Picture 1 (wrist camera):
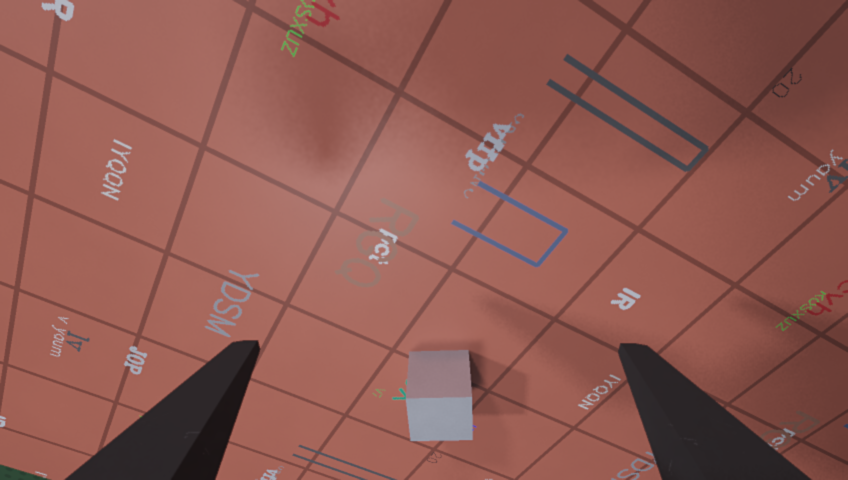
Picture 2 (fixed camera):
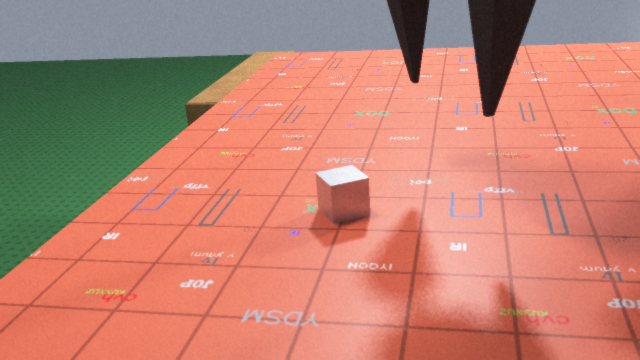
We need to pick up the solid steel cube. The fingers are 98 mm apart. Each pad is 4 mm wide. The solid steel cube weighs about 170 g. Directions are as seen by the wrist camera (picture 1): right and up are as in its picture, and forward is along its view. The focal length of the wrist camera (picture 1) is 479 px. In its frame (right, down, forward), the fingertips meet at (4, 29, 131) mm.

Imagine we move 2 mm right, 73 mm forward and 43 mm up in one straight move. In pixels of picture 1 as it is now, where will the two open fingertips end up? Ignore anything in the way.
(322, 205) and (553, 205)

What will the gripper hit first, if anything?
The table

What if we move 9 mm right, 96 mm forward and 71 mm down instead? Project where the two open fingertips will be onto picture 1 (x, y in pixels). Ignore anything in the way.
(347, 450) and (554, 453)

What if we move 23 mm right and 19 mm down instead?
(342, 415) and (703, 419)

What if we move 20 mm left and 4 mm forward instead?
(194, 341) and (541, 344)

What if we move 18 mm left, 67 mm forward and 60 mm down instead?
(272, 453) and (509, 456)
